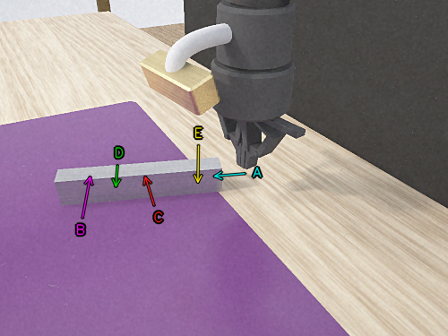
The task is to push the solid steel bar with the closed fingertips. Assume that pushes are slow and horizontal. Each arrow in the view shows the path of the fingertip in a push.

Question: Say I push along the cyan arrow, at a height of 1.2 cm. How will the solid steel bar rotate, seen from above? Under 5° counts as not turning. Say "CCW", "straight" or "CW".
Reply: straight
